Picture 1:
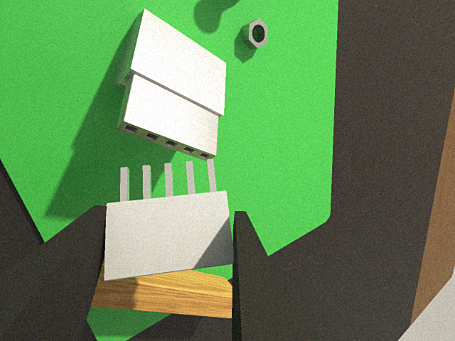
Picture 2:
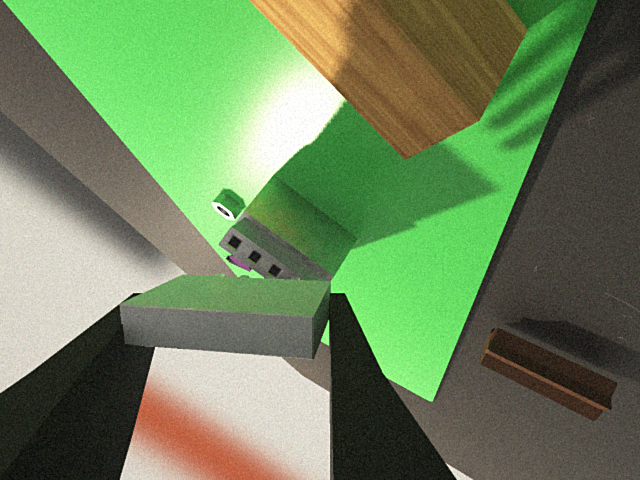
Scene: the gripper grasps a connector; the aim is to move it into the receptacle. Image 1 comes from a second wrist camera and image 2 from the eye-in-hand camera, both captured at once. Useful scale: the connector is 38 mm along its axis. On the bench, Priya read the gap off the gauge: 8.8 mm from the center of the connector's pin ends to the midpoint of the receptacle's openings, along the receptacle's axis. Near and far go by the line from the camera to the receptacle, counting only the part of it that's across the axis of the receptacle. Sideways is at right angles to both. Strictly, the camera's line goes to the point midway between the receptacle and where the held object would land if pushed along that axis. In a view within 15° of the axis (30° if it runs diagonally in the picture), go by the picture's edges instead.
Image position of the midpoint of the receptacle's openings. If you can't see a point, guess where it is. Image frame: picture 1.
(170, 143)
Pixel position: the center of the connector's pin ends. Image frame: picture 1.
(168, 164)
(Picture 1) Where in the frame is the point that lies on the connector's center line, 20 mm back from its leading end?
(170, 216)
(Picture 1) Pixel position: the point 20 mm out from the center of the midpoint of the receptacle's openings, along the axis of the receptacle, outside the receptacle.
(164, 192)
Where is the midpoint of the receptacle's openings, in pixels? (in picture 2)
(274, 271)
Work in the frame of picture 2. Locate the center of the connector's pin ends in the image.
(270, 280)
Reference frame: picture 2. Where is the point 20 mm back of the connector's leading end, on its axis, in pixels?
(246, 301)
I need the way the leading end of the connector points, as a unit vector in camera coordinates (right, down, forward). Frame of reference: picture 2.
[0.15, -0.17, 0.97]
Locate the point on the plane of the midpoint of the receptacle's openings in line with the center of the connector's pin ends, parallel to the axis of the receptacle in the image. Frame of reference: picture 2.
(274, 271)
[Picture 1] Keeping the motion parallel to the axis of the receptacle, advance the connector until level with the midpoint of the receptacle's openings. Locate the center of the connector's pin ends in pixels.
(170, 143)
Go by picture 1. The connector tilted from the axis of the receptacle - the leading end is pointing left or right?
Left
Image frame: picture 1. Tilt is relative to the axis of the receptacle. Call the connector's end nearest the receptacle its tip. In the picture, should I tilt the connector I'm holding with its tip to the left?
No
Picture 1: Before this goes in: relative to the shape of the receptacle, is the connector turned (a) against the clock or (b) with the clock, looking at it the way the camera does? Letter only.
a
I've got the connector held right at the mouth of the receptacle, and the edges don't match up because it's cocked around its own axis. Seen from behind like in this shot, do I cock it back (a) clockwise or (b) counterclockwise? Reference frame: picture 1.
a
